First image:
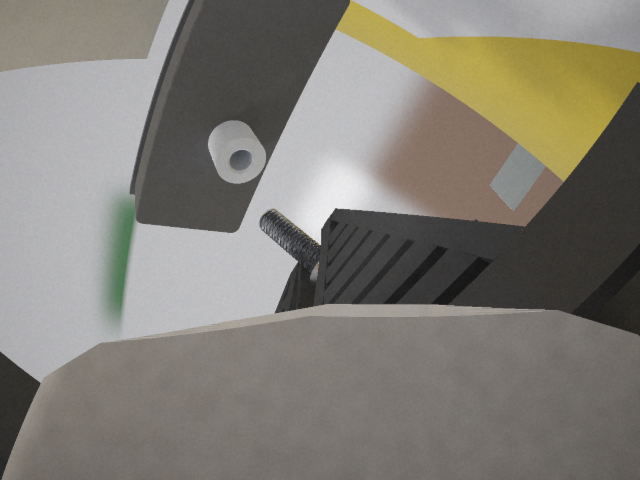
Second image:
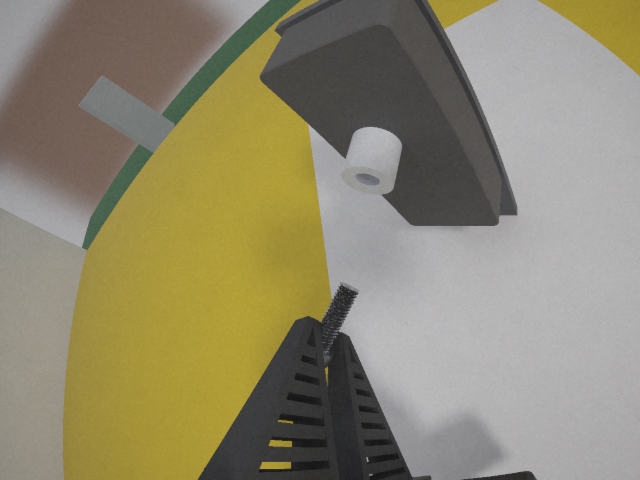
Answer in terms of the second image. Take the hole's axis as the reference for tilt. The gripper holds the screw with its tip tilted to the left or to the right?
The tip is tilted to the right.
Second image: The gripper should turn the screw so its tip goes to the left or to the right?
So the tip goes to the left.
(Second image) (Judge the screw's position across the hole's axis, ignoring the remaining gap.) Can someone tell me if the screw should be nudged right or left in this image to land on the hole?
It should be nudged left.
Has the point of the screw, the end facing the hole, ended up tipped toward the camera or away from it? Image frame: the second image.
Toward the camera
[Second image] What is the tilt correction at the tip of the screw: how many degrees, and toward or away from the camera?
17° away from the camera
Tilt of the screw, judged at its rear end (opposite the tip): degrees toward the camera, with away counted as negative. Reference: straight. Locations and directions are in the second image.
-17°
